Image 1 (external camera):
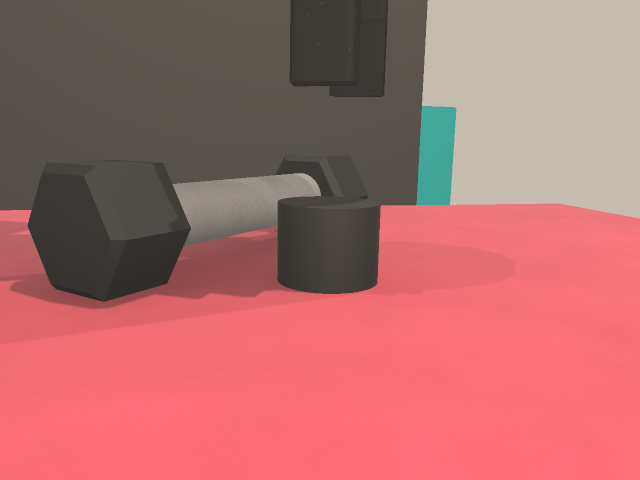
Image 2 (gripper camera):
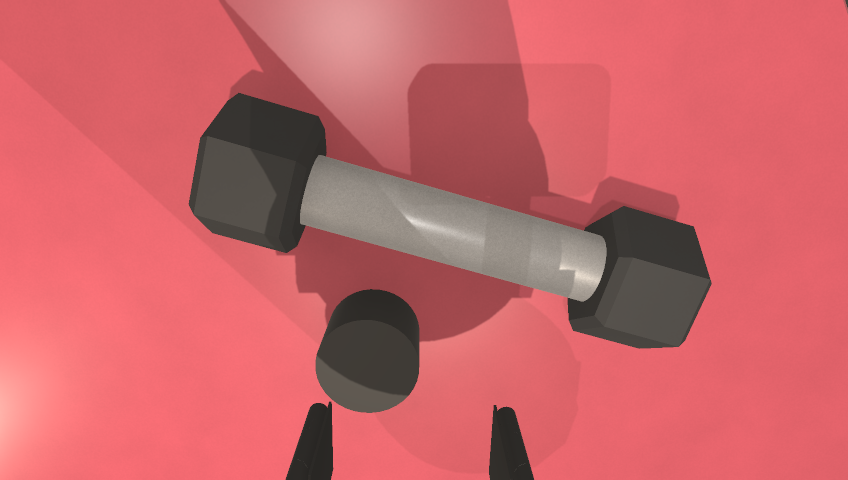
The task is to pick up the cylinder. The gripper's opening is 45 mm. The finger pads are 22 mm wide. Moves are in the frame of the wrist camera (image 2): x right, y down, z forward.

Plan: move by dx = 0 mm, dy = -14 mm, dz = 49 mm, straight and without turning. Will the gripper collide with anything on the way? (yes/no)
yes

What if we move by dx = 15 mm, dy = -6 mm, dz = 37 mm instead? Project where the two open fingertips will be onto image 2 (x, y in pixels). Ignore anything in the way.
(392, 382) and (519, 384)

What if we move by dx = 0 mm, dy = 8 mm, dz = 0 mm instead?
(332, 464) and (491, 467)

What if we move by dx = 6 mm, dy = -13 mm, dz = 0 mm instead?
(354, 388) and (512, 391)

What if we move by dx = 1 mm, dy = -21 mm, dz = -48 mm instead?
(294, 418) and (525, 423)

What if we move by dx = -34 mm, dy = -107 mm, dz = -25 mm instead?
(173, 22) and (363, 27)

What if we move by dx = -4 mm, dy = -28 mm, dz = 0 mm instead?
(317, 337) and (475, 341)

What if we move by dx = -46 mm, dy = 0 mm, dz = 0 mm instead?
(168, 435) and (328, 439)

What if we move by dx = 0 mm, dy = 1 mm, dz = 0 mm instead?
(332, 439) and (491, 443)
